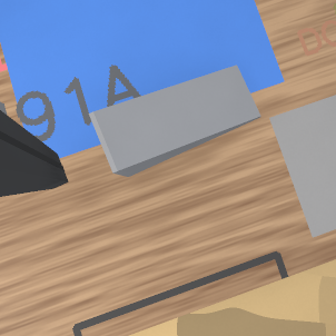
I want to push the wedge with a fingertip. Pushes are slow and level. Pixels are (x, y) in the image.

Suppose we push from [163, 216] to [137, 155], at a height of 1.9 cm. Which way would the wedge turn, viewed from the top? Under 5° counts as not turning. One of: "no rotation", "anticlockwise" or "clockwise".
clockwise
